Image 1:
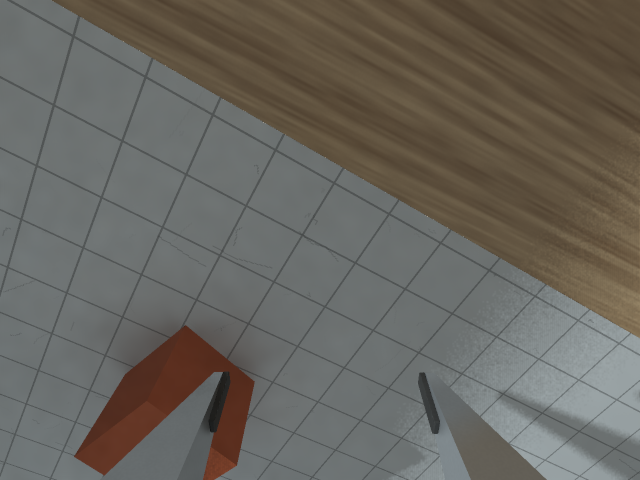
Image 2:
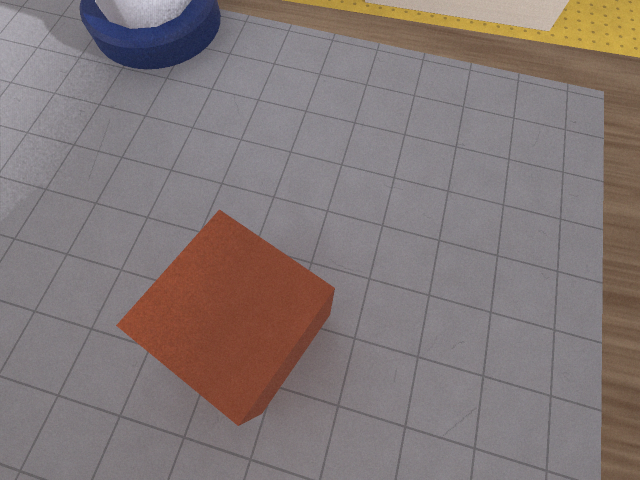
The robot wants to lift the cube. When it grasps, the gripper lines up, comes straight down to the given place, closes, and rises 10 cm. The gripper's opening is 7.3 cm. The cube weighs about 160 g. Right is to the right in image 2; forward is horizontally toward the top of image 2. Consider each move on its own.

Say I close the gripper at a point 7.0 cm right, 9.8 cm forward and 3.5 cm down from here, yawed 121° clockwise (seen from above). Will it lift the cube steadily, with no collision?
No.

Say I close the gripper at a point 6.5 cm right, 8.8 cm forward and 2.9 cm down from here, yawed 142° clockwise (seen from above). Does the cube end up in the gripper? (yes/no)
yes

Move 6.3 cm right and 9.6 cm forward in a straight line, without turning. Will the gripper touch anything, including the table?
No.

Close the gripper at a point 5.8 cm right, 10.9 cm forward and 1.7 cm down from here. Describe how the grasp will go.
It slips out as the fingers close.

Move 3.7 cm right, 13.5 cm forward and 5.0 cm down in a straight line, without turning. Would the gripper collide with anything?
Yes.

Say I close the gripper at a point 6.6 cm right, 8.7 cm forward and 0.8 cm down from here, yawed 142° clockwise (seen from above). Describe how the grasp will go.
The fingers miss it, and close on air.

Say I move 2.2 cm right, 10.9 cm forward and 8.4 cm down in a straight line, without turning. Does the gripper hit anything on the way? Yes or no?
Yes

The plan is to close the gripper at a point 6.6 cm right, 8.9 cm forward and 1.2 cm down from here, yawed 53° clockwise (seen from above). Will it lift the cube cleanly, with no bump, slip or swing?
No.

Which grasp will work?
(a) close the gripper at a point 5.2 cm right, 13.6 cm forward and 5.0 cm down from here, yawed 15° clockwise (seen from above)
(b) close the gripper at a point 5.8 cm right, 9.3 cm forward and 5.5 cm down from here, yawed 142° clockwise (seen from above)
(b)

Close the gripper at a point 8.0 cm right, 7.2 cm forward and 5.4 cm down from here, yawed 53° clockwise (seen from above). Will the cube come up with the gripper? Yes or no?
No

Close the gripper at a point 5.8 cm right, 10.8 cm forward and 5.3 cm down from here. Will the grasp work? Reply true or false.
false

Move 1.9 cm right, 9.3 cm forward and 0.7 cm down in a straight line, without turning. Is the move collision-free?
Yes
